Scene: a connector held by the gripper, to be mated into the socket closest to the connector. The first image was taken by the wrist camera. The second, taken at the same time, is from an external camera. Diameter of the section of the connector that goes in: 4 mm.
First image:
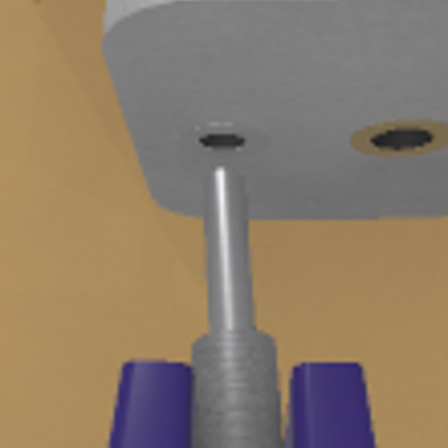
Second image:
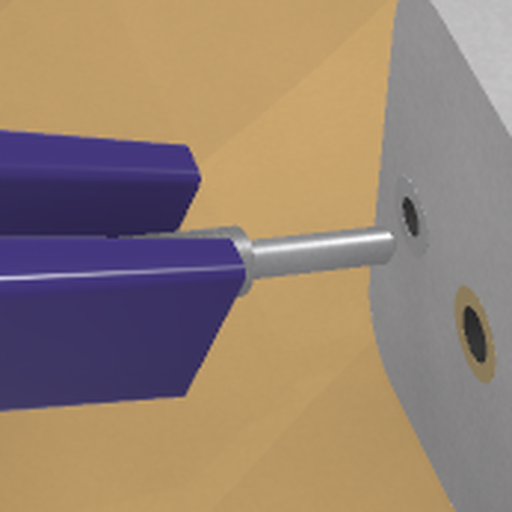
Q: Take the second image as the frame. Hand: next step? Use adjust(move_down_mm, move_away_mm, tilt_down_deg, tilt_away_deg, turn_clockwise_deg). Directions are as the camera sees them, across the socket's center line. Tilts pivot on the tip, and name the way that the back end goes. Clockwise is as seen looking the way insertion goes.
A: adjust(-2.1, -2.7, 7, 15, 0)
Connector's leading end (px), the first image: (222, 176)
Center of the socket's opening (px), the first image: (222, 141)
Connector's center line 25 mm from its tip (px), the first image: (238, 421)
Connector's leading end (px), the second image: (387, 244)
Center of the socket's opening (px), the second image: (411, 216)
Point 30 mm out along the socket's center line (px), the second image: (135, 289)
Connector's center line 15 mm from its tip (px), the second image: (263, 258)
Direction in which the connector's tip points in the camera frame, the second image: [0.88, -0.17, 0.45]
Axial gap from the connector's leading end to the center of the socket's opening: 2 mm
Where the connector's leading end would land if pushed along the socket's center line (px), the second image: (408, 239)
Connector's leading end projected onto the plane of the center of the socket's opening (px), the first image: (223, 153)
